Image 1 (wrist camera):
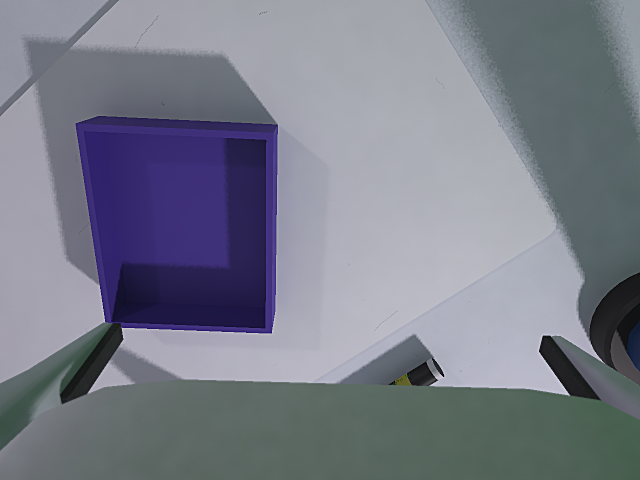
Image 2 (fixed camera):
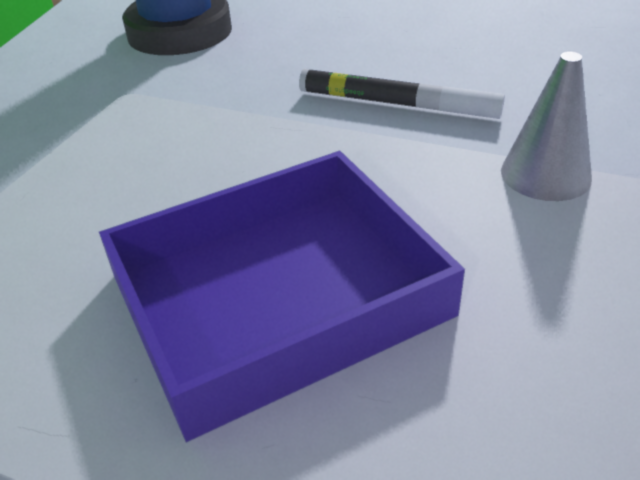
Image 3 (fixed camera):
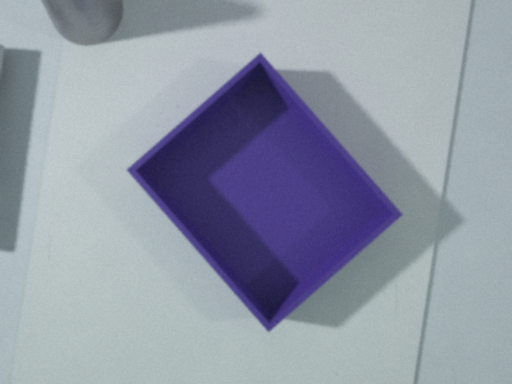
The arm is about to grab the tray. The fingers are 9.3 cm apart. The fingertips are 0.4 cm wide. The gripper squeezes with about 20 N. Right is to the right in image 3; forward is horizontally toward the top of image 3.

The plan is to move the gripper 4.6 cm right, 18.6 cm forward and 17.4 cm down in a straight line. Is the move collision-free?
Yes
